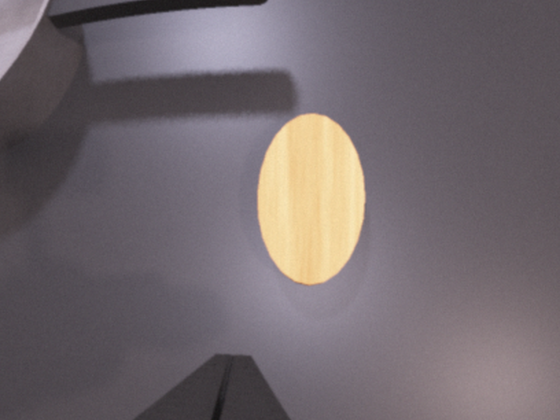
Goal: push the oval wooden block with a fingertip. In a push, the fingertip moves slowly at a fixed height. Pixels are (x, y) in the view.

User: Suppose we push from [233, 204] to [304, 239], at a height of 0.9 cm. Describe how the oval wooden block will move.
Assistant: It slides, and turns counterclockwise by about 35° (seen from above).
